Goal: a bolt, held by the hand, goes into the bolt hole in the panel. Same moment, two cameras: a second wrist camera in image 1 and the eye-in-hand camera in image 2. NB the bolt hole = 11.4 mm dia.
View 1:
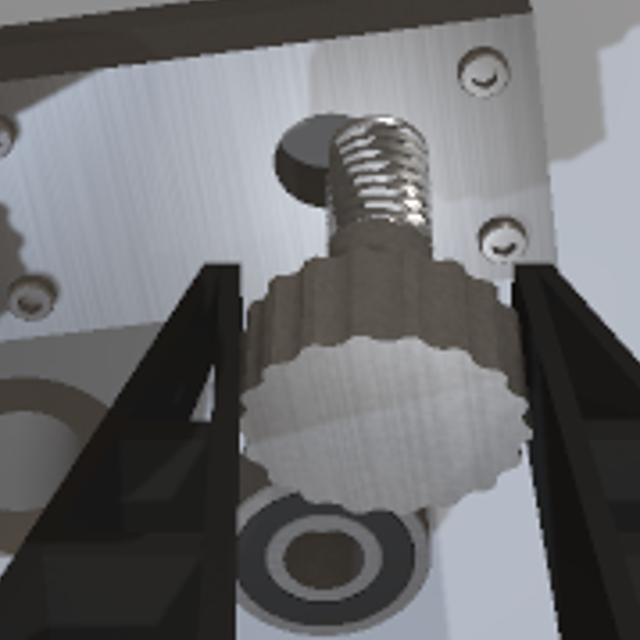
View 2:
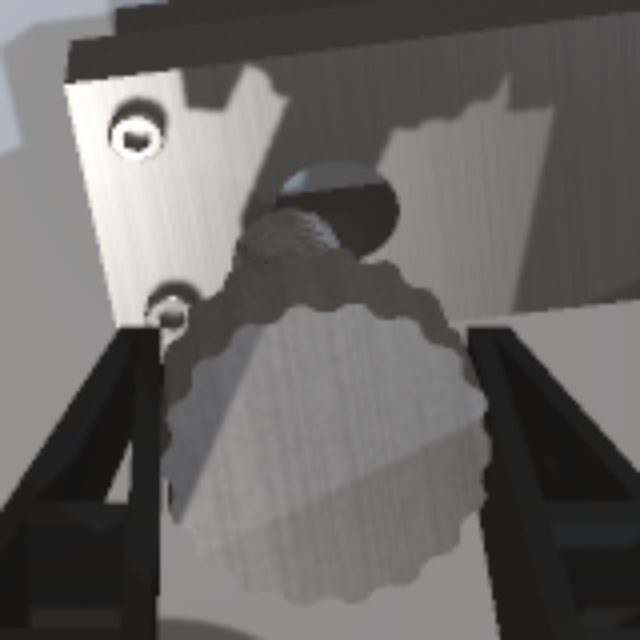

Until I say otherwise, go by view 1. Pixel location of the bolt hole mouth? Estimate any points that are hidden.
(329, 161)
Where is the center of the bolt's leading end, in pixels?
(378, 148)
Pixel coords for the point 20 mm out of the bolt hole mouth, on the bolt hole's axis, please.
(337, 295)
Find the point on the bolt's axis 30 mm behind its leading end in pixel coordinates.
(382, 424)
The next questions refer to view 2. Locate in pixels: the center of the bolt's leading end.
(285, 257)
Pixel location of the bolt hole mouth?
(336, 213)
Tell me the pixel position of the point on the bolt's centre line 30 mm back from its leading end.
(327, 453)
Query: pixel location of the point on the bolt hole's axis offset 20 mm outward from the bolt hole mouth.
(356, 373)
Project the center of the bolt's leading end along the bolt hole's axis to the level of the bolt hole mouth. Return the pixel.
(284, 241)
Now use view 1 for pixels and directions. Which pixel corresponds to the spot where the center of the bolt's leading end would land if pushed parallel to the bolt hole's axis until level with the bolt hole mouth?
(376, 135)
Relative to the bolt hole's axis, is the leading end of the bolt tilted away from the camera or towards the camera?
towards
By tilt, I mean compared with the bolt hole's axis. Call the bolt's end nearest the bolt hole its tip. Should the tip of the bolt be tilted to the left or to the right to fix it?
The tip should be tilted to the left.
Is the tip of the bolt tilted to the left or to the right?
The tip is tilted to the right.
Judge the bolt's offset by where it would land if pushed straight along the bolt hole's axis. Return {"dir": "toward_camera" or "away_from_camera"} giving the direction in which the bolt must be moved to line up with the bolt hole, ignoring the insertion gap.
{"dir": "away_from_camera"}
